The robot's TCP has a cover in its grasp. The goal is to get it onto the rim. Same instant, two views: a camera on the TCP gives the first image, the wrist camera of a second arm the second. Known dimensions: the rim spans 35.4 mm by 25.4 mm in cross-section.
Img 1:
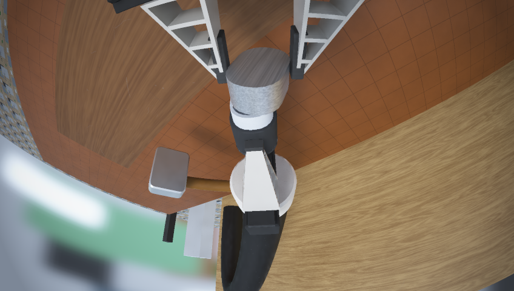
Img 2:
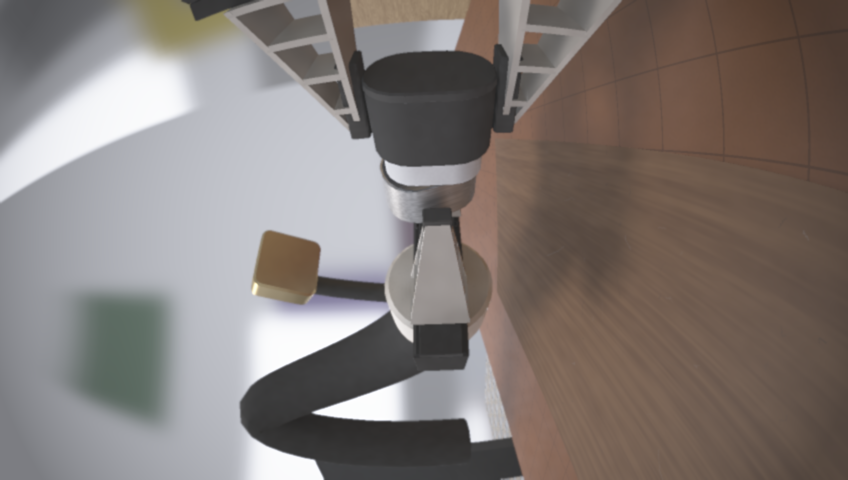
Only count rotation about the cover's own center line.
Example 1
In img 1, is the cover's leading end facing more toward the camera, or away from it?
Away
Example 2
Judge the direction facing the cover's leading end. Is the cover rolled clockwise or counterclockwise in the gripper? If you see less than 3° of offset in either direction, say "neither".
Counterclockwise
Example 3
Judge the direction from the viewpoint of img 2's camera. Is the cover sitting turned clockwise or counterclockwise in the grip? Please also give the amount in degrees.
Counterclockwise, 22.1°
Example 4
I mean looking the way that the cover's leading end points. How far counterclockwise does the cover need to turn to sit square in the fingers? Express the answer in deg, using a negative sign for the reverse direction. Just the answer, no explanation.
22.1
